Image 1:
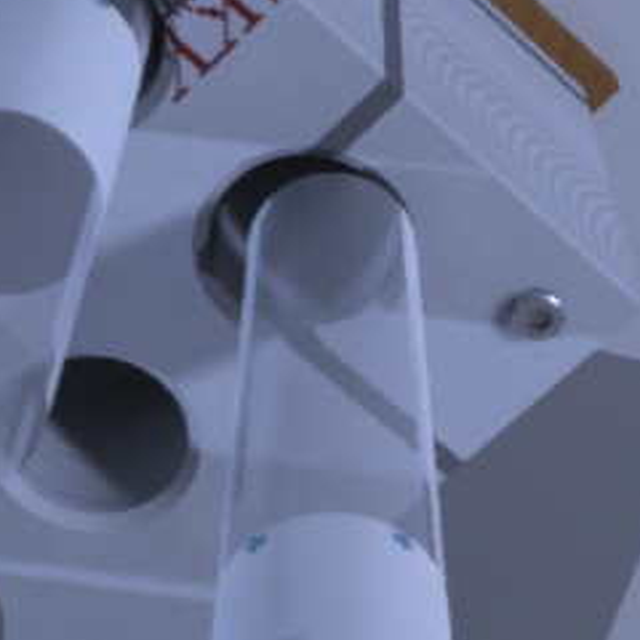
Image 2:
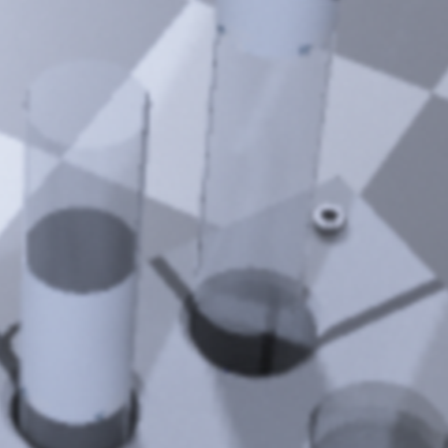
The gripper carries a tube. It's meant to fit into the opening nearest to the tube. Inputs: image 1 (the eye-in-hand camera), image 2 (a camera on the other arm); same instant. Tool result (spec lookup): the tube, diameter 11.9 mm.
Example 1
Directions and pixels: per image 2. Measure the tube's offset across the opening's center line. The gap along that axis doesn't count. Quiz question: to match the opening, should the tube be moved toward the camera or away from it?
Toward it
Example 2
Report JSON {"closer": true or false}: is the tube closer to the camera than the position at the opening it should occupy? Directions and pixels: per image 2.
{"closer": false}
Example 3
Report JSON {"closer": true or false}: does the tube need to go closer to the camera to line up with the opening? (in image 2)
{"closer": true}
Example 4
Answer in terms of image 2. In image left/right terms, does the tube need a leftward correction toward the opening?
No
